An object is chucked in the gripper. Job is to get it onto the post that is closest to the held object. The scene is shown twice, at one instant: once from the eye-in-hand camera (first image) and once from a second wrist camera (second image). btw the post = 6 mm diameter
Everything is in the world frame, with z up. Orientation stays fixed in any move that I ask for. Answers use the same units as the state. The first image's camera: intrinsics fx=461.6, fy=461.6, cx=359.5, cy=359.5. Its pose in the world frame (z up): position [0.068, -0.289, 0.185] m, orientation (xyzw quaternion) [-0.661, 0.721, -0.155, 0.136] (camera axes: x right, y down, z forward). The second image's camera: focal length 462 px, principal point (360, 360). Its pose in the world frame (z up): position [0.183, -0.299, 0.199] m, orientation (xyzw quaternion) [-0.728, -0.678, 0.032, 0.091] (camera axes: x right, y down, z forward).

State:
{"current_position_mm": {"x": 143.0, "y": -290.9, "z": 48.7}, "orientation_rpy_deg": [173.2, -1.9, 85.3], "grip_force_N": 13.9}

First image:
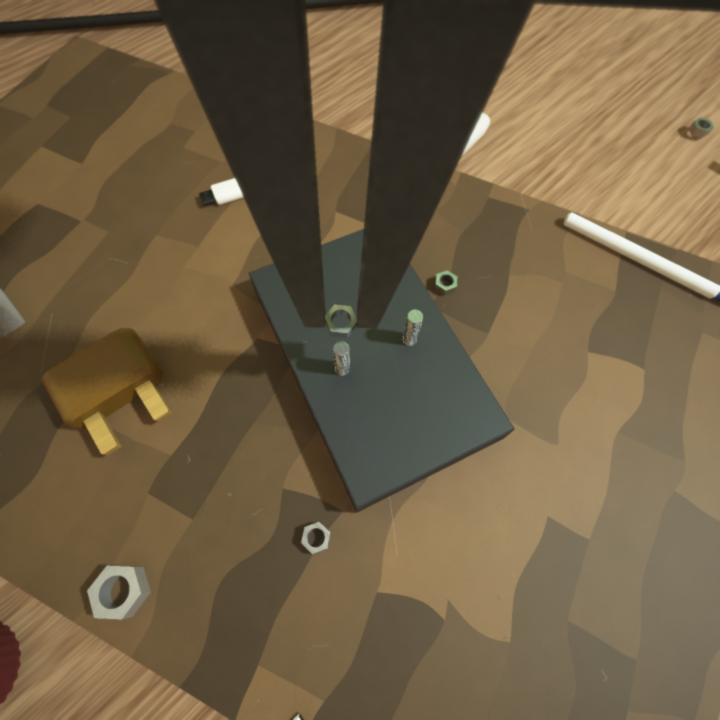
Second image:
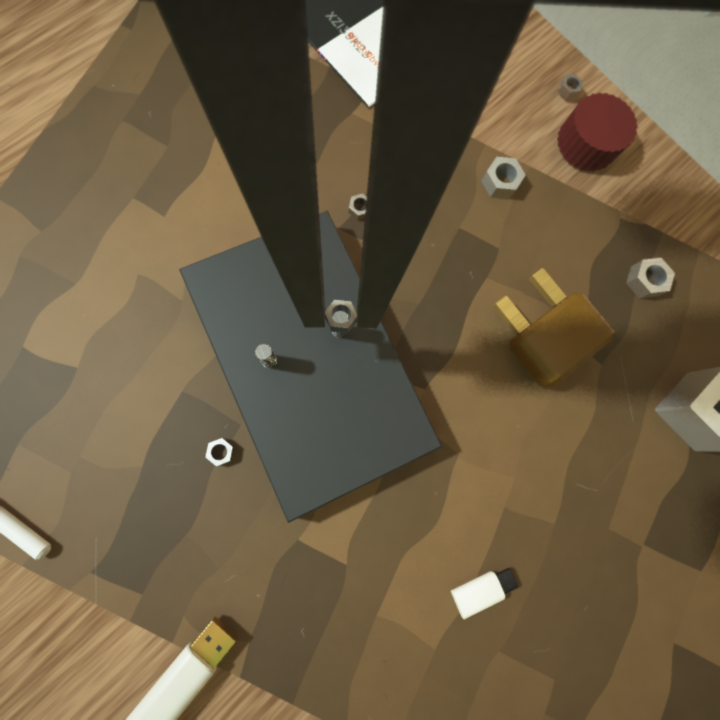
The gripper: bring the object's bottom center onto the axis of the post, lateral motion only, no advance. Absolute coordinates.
{"x": 139.5, "y": -290.4, "z": 48.7}

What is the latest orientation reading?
[173.2, -1.9, 85.3]
